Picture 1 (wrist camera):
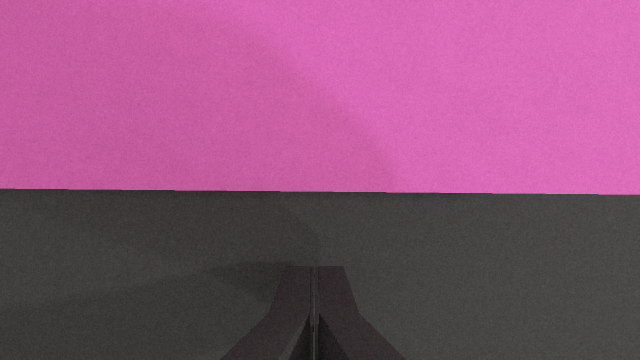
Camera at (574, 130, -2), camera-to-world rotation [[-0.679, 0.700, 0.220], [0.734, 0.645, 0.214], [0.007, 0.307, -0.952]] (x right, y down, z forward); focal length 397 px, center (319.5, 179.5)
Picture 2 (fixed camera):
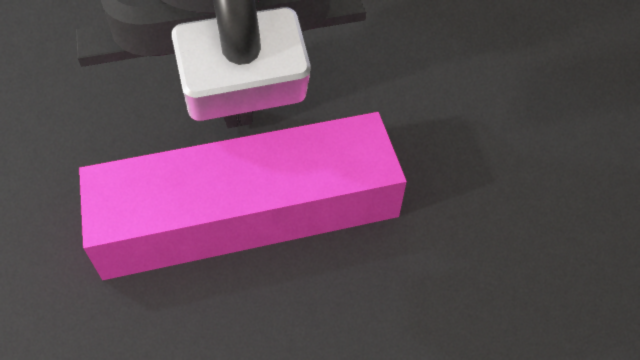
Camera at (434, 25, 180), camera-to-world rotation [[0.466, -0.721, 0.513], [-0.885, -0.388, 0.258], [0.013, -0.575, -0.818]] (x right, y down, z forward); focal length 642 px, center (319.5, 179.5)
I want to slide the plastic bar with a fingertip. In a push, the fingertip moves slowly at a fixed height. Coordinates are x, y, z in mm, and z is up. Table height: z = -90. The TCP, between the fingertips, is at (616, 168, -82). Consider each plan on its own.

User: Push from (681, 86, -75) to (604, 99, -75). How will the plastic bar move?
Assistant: It slides, and turns clockwise by about 10° (seen from above).

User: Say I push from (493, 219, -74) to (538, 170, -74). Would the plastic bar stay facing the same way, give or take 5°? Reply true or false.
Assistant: true

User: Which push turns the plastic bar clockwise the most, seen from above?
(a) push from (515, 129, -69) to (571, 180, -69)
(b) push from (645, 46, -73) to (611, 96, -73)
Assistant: (a)

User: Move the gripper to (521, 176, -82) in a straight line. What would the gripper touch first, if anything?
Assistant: The plastic bar

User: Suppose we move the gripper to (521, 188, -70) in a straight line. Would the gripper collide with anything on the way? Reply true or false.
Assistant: true

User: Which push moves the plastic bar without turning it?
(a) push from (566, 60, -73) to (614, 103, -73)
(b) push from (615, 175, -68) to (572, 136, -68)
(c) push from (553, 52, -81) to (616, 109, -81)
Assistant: (b)

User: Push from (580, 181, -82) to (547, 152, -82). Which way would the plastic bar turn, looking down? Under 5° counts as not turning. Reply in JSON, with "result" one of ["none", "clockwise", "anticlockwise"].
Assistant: {"result": "anticlockwise"}

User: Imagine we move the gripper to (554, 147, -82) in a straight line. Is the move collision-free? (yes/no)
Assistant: no

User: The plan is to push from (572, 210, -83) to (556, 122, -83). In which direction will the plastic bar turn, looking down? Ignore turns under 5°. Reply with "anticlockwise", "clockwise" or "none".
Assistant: anticlockwise

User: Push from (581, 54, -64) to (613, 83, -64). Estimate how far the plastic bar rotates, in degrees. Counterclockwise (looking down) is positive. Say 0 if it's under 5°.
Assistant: 17

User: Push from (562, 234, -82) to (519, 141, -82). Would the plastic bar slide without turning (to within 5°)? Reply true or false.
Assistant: false

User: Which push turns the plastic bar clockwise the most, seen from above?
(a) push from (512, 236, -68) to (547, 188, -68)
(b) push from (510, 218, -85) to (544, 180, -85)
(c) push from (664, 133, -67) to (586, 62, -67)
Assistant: (c)
